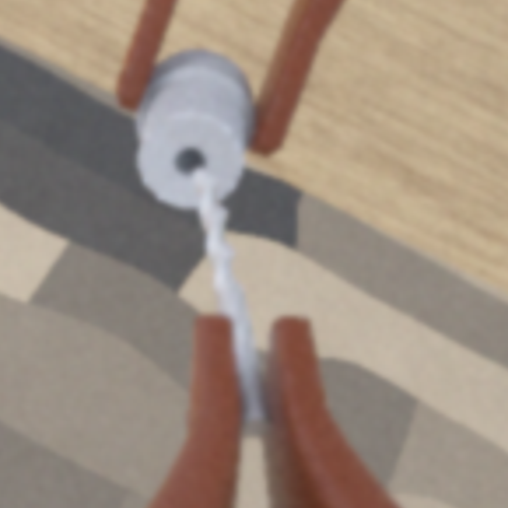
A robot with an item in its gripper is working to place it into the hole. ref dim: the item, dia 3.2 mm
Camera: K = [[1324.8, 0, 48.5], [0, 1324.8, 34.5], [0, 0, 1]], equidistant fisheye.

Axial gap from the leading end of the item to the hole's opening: 7.8 mm
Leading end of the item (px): [206, 176]
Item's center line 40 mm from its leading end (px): [245, 373]

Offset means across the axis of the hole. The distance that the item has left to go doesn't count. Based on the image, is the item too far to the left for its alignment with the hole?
No

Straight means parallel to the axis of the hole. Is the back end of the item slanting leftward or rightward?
It slants rightward.

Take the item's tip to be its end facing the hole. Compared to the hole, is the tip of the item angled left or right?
Left.

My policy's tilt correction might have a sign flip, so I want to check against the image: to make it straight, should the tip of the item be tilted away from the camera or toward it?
The tip should be tilted away from the camera.

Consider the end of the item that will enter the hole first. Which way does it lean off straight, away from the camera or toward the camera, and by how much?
Toward the camera, 5.8°
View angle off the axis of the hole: 23.2°
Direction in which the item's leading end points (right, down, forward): [0.00, -0.41, 0.91]
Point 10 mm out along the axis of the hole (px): [186, 193]
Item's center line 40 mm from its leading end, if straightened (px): [191, 336]

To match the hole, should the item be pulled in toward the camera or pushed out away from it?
Pushed out

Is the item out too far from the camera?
No
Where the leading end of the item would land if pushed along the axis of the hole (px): [208, 152]

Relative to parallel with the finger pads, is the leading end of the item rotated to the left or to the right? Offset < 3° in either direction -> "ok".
Left
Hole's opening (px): [190, 162]
